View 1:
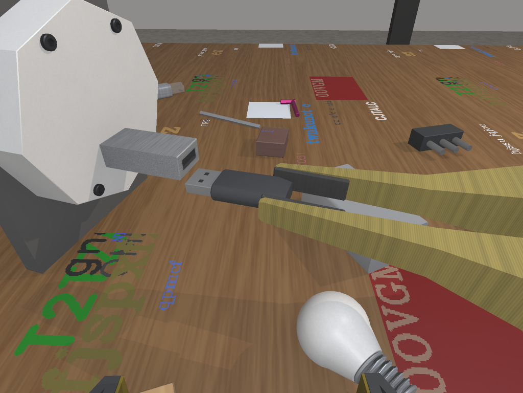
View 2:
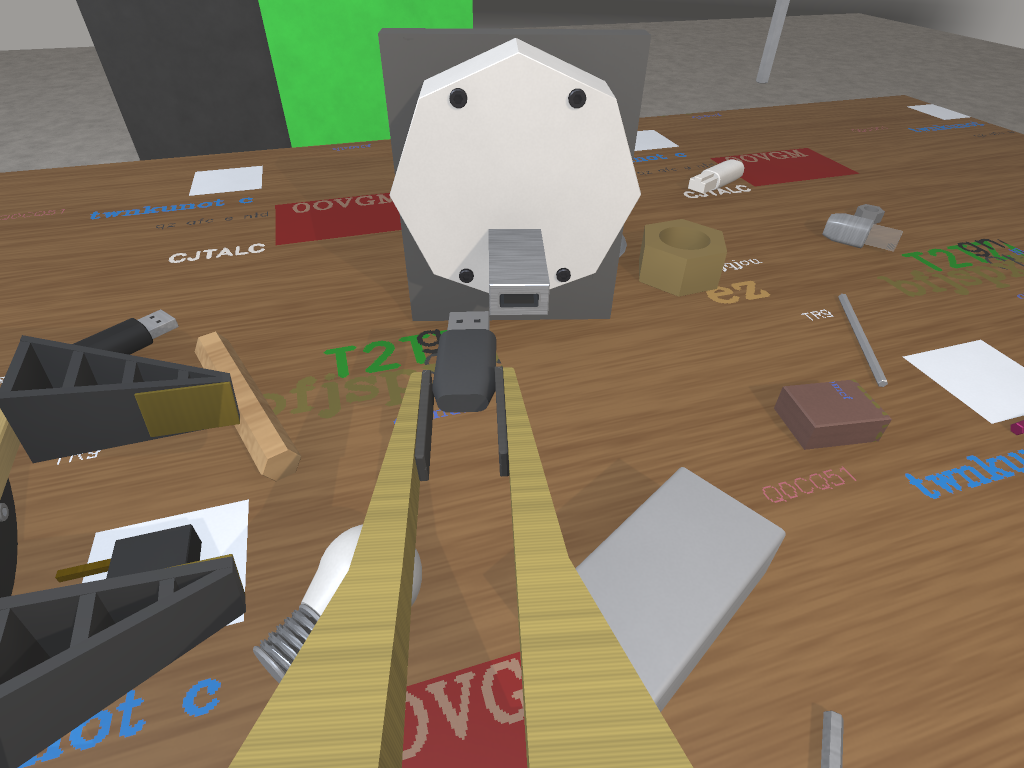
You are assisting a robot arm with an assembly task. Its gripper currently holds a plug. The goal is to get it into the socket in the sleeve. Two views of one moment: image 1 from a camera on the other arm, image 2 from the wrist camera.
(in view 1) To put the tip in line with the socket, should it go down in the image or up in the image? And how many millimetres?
up, 8.8 mm

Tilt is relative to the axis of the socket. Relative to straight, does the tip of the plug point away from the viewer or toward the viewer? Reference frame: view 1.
away

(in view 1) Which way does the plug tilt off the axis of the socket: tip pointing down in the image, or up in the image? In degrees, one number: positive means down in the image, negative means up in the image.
1.2

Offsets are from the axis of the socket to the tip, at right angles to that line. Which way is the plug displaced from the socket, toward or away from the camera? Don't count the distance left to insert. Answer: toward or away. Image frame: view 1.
toward

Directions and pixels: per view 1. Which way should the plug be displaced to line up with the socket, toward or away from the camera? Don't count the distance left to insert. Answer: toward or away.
away

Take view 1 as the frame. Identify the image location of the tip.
(192, 180)

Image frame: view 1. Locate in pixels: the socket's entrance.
(189, 158)

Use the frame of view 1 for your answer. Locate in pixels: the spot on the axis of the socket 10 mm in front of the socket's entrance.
(209, 162)

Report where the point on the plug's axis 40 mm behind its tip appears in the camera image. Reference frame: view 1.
(286, 194)

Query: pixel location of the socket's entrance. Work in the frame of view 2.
(519, 300)

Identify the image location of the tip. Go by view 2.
(469, 317)

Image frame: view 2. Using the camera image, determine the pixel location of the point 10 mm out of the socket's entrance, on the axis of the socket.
(520, 318)

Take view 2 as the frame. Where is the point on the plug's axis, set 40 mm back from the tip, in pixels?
(462, 400)

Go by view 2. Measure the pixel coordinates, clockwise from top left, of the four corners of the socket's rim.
(499, 293), (539, 293), (538, 307), (499, 307)

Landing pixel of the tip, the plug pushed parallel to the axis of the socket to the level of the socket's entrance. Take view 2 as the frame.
(470, 300)

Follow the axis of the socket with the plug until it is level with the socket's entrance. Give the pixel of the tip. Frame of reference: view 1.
(171, 176)
